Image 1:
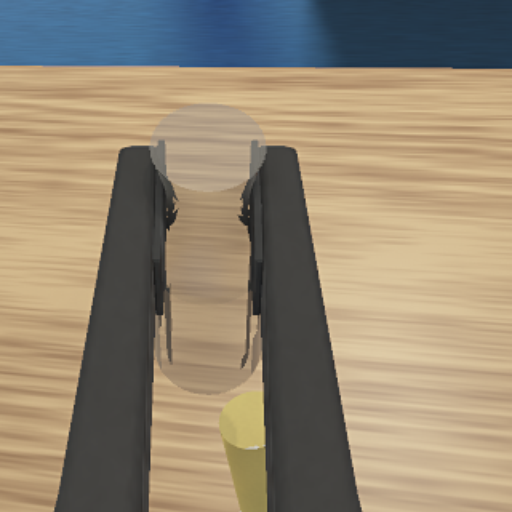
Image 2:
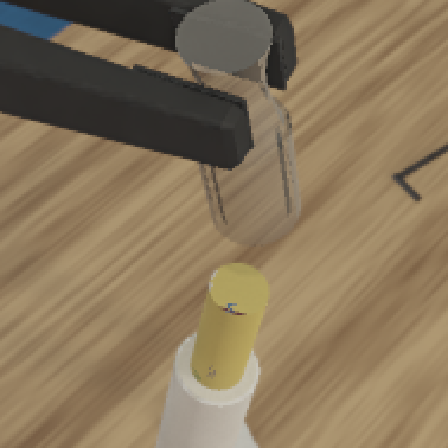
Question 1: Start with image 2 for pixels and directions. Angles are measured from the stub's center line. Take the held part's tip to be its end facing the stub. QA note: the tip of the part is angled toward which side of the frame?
Right
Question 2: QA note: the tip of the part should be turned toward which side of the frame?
Left
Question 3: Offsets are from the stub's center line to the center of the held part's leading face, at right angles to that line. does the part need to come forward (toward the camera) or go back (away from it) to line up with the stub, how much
forward, 4 mm
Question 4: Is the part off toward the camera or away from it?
away
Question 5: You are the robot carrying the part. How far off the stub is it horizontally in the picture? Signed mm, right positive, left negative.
-1 mm
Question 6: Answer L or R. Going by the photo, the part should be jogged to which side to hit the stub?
R
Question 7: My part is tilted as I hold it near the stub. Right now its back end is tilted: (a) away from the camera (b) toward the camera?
b
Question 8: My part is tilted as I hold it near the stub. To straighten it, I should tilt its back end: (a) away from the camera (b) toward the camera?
a
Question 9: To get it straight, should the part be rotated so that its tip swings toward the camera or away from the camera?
Toward the camera
